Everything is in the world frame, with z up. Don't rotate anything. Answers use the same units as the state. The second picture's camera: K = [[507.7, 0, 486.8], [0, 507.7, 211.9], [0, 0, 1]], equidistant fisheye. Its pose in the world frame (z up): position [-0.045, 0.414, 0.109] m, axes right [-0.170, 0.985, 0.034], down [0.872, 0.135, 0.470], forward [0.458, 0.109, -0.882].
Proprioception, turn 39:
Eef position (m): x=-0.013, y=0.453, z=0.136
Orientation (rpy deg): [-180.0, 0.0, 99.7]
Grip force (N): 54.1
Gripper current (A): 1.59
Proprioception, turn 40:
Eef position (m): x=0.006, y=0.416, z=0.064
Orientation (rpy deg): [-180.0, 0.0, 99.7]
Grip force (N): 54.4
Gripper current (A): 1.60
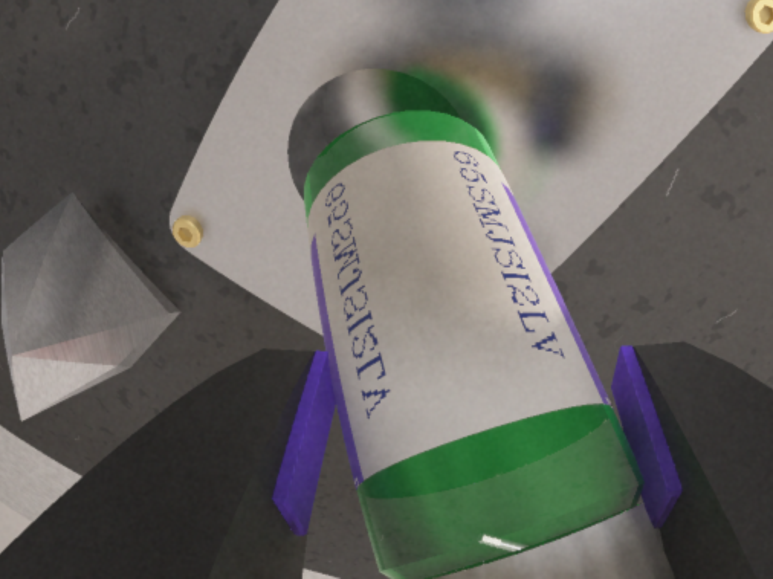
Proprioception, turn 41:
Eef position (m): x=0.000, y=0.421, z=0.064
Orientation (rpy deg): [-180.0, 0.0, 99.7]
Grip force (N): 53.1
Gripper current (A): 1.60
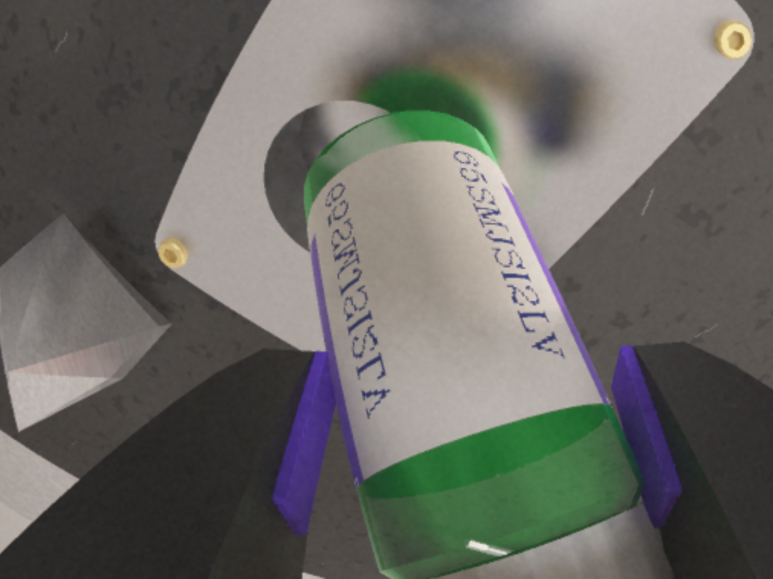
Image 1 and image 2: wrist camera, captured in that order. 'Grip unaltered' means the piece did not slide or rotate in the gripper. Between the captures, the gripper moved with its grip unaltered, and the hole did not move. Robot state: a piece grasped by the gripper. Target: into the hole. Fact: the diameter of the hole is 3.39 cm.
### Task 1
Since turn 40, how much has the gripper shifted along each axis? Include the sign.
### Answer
x=-0.006, y=0.005, z=0.000
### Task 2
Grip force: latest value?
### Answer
53.1 N
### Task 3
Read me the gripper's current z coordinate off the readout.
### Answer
0.064
